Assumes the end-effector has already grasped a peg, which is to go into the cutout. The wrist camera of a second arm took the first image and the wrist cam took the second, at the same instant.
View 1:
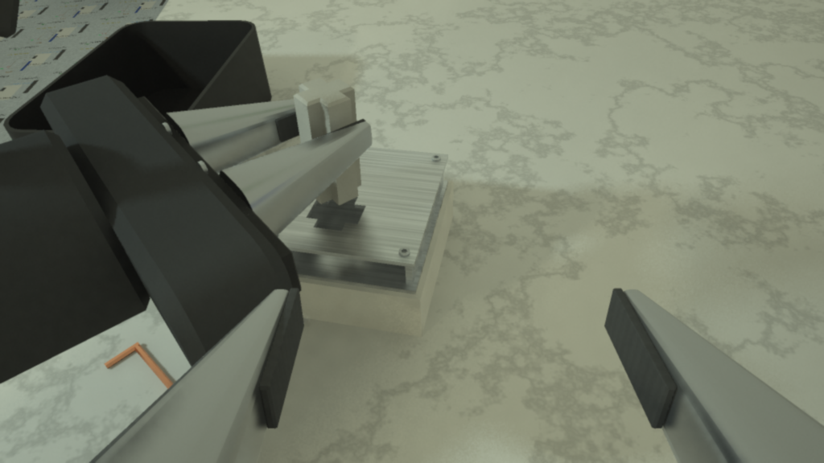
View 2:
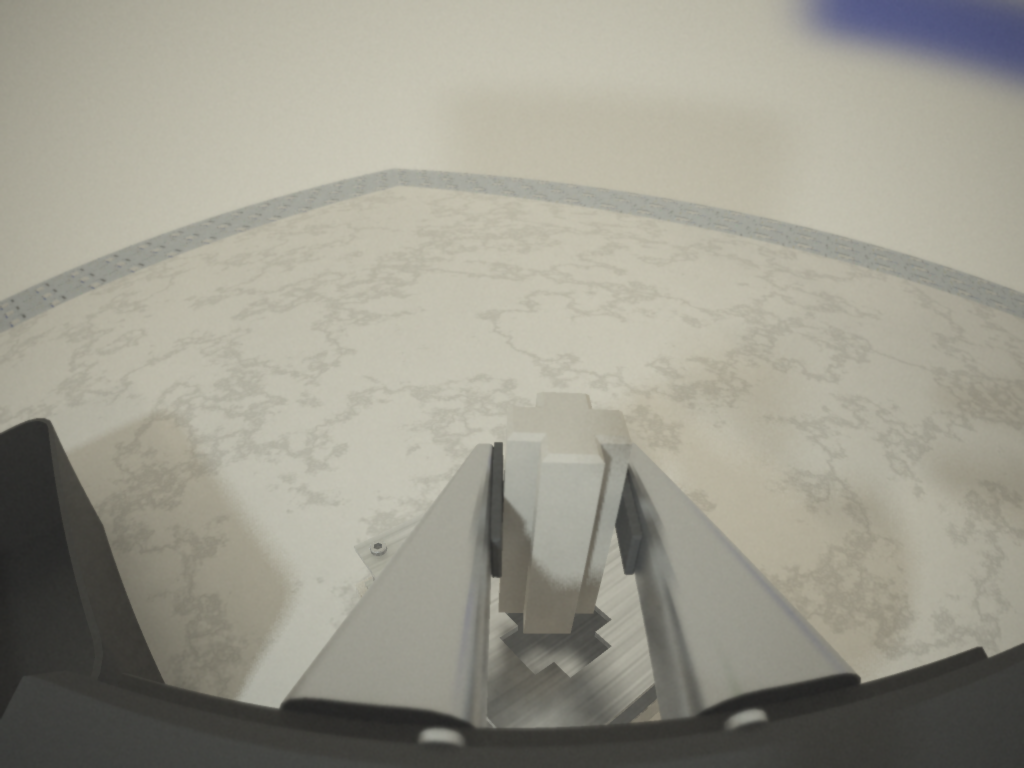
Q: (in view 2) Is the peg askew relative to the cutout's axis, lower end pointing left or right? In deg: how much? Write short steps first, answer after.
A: Lower end at (544, 598)
50 mm back along its center line: (567, 428)
If it were straight, that would be at (555, 431)
The difference has a component of 11.4 px right
At about 5.48 px/mm, that's 11.4 / 5.48 = 2.1 mm
Its top leans asin(2.1 / 50) = 2° that way, so its lower end points left
Answer: 2 deg left
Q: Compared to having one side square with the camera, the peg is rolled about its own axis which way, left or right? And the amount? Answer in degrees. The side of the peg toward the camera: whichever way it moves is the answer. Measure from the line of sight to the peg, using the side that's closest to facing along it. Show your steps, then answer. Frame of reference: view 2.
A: Across its lower end, its midline runs from (502, 597) to (586, 598)
Square to the camera, that would run from (503, 592) to (586, 603)
So it's rolled about 9° right
Answer: 9 deg right
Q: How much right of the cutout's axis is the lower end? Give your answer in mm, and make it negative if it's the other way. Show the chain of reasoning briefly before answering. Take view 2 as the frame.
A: Lower end at (544, 598), cutout at (556, 629)
Gap along the axis ≈ 9.1 mm
Pushed straight in, it lands at (543, 619)
Its miss has a component of 14.5 px left
Scale that way ≈ 3.99 px/mm
Offset = 14.5 / 3.99 = 3.6 mm
Answer: -3.6
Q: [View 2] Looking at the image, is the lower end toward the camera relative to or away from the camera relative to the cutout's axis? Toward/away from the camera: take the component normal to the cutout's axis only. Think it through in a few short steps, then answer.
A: View 2: lower end at (544, 598), cutout at (556, 629)
View 1: lower end at (335, 190), cutout at (336, 211)
Let g be the gap along the axis, d the offset away from view 2's camera, and s the offset to the right in view 2
s ≈ -3.6 mm
In view 2 it looks 7.2 mm out along the axis: 0.55 g + 0.83 d + 0.02 s = 7.2
In view 1 it looks 9.8 mm out along the axis: 0.78 g + 0.21 d - 0.59 s = 9.8
Solving: g = 9.1 mm, d = 2.7 mm
Answer: Away
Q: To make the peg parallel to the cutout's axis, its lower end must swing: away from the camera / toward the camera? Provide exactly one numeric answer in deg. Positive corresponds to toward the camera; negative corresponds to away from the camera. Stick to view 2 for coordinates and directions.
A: -1
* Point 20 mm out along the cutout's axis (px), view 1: (330, 177)
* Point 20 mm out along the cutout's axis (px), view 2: (562, 580)
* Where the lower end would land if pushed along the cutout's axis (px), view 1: (338, 205)
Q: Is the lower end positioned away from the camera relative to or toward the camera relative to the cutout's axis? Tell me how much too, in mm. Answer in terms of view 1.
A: 4.3 mm away
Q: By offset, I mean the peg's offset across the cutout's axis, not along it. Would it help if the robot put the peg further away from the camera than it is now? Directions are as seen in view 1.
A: No
